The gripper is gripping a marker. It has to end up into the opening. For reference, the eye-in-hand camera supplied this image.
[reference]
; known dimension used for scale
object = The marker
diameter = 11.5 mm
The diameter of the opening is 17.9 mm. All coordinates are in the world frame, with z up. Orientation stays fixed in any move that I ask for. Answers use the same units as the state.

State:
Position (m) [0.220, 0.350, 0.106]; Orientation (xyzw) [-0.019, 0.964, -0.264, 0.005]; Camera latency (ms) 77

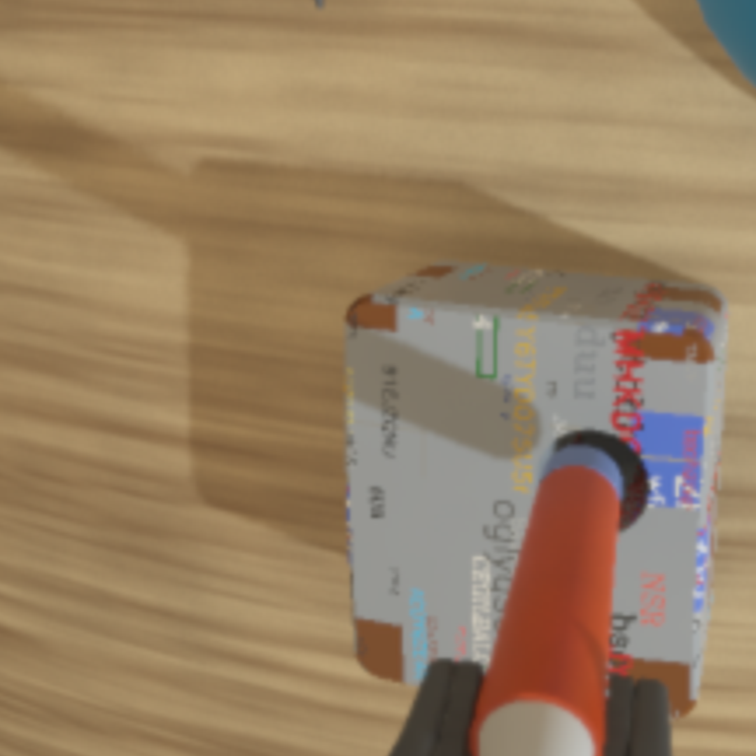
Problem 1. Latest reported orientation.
[-0.019, 0.964, -0.264, 0.005]
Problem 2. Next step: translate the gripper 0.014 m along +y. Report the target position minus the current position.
[0.000, 0.014, 0.000]
